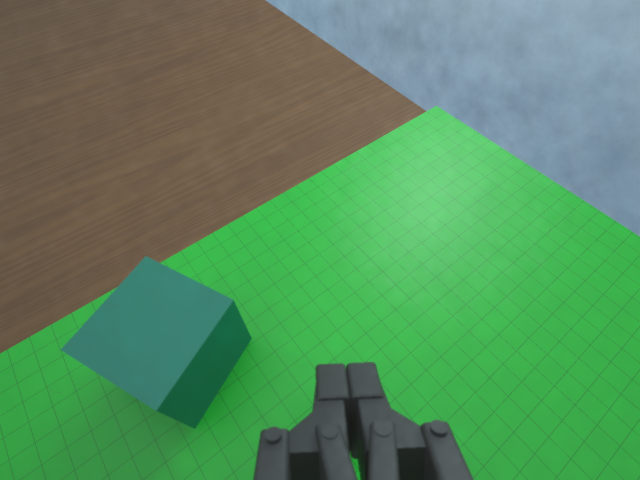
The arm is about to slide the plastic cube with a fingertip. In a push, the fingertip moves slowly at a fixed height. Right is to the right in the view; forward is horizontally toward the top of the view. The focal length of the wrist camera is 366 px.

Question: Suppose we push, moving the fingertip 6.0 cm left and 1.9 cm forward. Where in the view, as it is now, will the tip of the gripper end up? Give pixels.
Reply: (190, 340)

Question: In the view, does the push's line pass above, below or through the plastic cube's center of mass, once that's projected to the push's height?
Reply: Through it

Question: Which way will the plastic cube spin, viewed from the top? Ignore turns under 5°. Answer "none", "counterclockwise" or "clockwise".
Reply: none
